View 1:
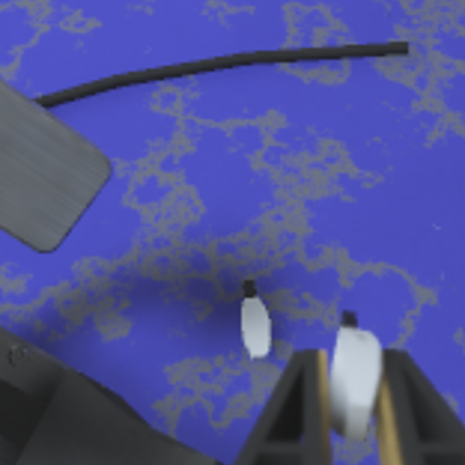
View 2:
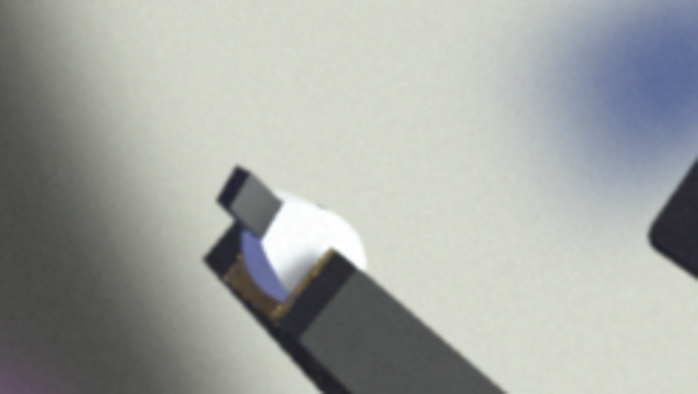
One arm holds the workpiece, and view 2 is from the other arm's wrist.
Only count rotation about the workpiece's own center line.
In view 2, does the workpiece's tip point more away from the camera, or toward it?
toward

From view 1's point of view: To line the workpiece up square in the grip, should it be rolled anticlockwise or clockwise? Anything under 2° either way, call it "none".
anticlockwise

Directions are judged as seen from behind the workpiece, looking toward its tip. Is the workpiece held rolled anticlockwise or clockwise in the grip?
clockwise

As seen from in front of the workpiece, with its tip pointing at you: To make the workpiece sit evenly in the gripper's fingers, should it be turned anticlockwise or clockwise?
clockwise

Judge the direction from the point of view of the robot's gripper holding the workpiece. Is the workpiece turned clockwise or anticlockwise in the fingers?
clockwise
